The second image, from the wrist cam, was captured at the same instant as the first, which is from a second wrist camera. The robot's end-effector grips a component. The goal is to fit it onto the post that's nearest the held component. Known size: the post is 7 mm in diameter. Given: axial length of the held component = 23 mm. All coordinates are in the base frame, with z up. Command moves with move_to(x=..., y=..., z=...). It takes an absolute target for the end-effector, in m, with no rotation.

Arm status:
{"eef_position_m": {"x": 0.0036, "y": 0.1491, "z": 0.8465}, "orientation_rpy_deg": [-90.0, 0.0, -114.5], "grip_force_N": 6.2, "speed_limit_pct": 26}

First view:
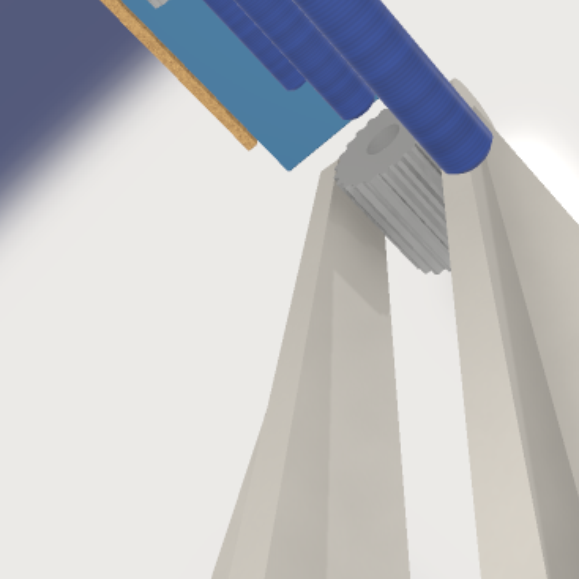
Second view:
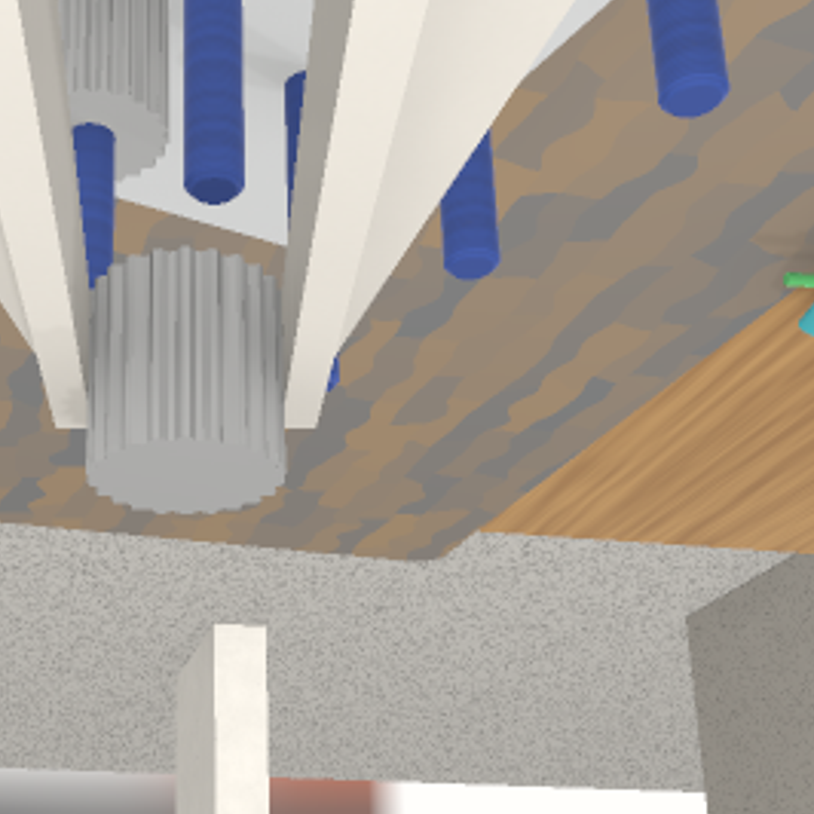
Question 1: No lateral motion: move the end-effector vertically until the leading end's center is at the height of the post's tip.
move_to(x=0.0036, y=0.1491, z=0.8367)

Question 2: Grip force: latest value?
6.2 N

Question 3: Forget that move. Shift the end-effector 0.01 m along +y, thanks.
move_to(x=0.0036, y=0.1591, z=0.8465)
